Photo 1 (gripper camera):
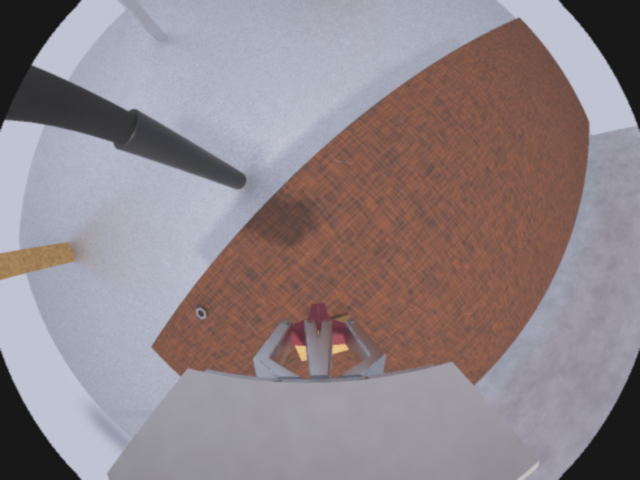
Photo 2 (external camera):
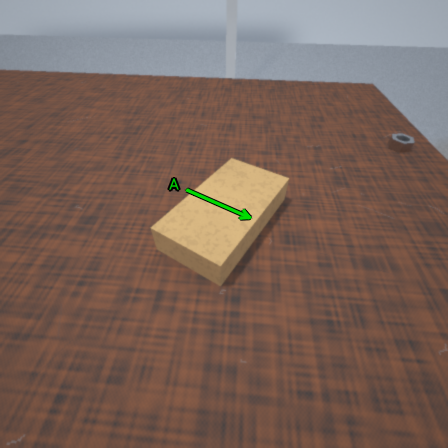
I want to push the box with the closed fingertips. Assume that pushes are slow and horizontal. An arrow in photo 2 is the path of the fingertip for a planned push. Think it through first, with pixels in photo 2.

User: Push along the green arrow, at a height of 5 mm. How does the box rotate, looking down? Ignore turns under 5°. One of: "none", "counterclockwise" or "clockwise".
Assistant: Center of mass: (227, 211)
Path: (187, 190) to (249, 217)
Looking along the push, its line passes 8 mm left of the center of mass.
Pushing on the left turns it clockwise.
Answer: clockwise
